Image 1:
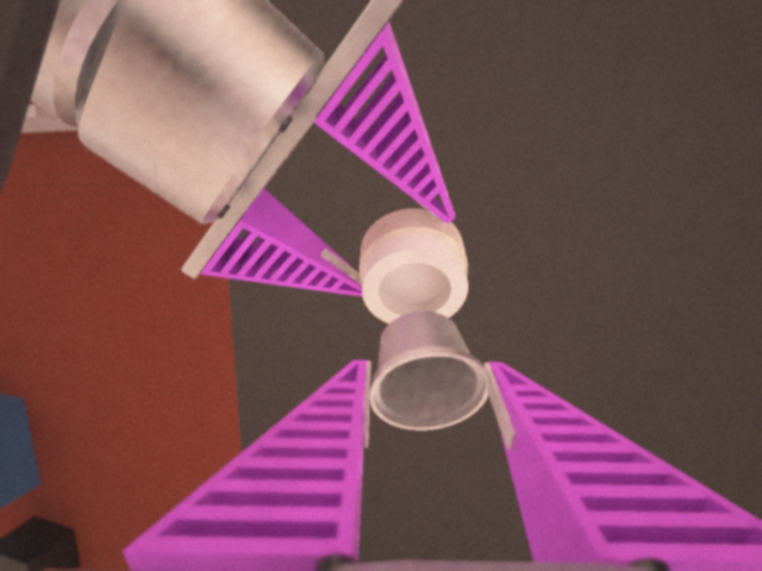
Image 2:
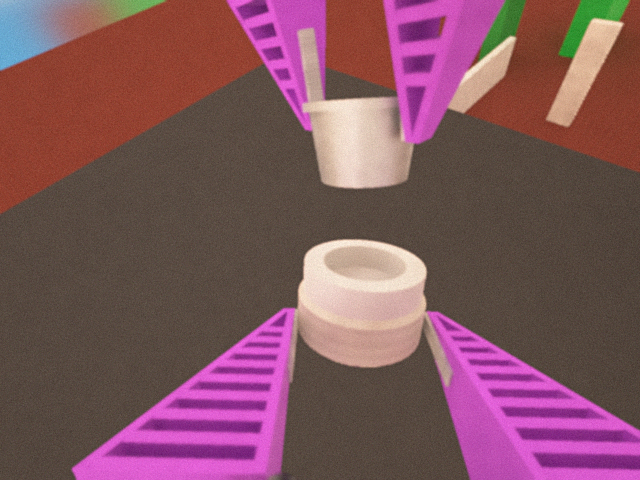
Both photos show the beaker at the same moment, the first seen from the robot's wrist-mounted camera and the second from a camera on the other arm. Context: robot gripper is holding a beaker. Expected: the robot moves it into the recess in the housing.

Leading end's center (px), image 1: [419, 340]
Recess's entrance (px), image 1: [414, 291]
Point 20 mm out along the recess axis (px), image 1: [418, 335]
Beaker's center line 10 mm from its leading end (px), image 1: [424, 366]
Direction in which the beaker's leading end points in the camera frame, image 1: [-0.06, -0.60, 0.80]
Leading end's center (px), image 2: [363, 178]
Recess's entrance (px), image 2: [364, 261]
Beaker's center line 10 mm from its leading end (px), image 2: [363, 139]
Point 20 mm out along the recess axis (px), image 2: [370, 196]
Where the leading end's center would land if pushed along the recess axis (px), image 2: [355, 265]
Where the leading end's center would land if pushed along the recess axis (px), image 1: [414, 282]
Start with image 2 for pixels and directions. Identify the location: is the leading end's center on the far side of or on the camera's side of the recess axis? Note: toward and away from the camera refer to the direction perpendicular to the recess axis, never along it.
Camera's side
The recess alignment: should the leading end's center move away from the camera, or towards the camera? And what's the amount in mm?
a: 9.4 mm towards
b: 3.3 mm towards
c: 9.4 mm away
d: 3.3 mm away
d
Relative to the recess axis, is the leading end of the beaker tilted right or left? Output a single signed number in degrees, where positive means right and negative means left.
5
